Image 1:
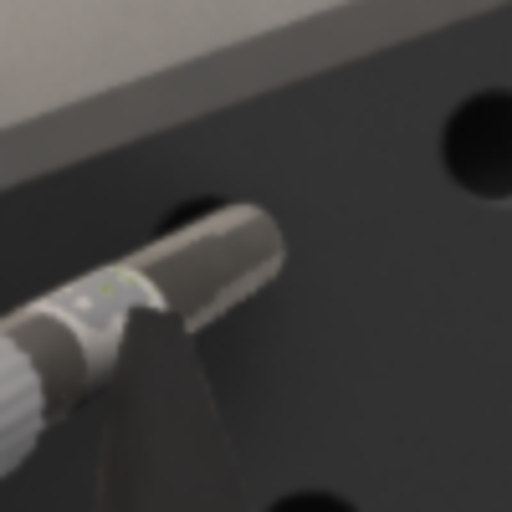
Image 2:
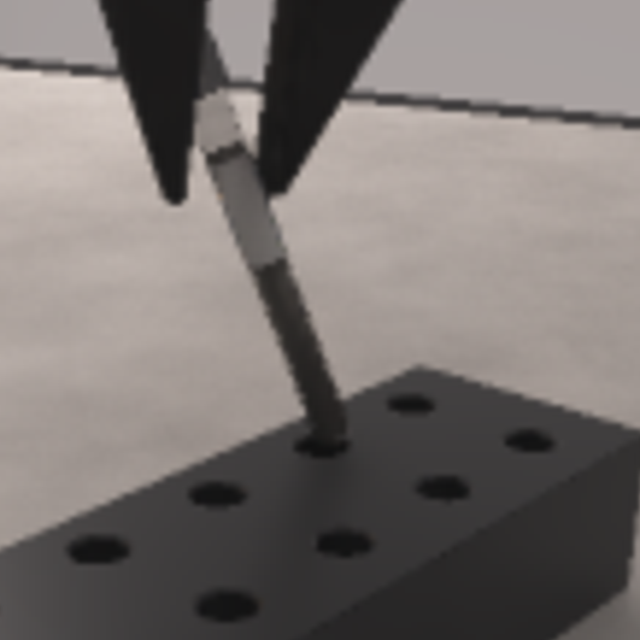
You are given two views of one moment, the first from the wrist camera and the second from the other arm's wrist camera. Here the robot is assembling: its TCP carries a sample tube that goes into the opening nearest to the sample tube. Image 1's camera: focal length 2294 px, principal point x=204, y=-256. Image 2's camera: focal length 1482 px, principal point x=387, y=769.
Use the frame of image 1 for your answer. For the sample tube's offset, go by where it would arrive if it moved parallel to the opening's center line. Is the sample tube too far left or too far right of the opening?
right
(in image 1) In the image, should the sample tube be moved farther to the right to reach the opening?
No
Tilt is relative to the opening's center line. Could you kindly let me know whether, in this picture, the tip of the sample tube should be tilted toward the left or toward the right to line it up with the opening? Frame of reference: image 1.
The tip should be tilted toward the left.
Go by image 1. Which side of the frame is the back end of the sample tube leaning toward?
Left
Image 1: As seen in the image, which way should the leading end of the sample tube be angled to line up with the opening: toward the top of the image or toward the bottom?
top
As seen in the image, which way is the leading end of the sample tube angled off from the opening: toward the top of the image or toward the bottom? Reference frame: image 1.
bottom
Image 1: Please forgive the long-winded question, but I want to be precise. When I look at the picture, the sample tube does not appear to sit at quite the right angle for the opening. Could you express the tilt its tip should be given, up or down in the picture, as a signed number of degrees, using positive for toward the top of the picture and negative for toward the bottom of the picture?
+3°
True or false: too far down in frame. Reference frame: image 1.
False
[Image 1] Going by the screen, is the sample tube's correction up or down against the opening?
The correction is down on the screen.
